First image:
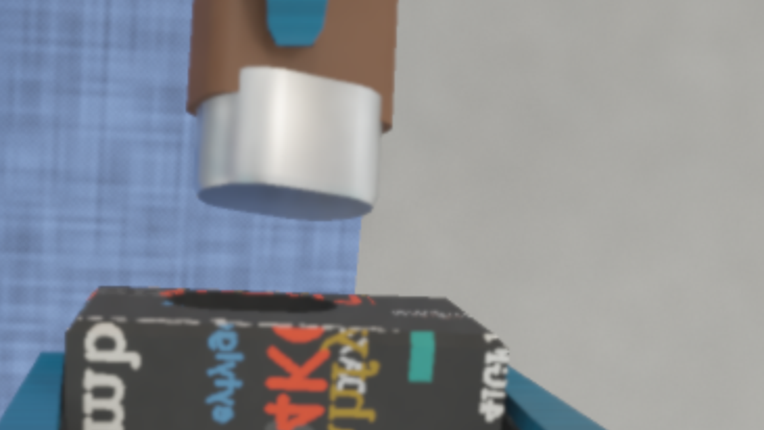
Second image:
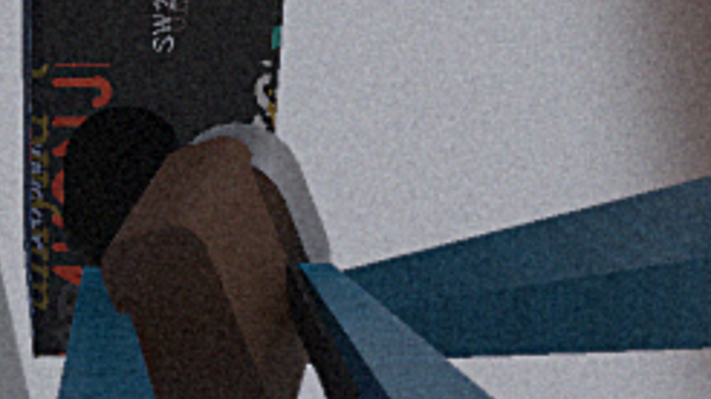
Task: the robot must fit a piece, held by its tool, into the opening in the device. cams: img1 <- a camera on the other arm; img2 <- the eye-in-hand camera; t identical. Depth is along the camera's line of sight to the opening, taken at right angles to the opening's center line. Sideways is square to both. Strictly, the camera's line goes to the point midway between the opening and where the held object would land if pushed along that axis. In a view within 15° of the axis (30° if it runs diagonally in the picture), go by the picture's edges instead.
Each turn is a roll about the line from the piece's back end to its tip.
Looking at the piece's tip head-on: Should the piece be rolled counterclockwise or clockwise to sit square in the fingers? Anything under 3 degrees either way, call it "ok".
Counterclockwise
